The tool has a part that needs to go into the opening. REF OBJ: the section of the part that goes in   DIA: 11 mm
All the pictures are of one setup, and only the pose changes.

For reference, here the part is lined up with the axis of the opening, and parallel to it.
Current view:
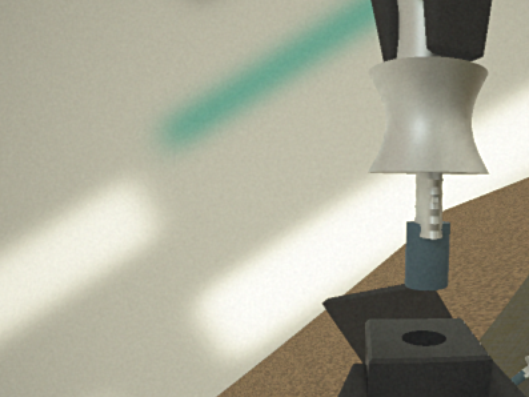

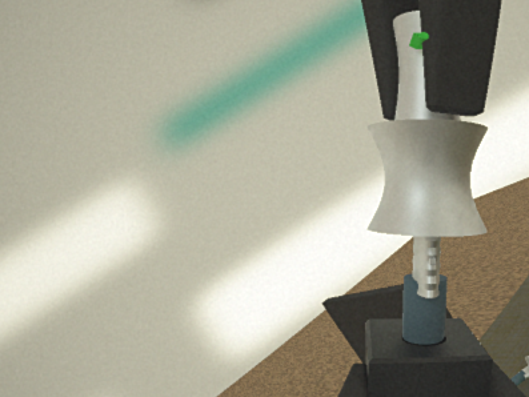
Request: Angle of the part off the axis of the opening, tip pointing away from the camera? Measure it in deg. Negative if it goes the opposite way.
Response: 0
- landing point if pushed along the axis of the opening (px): (423, 337)
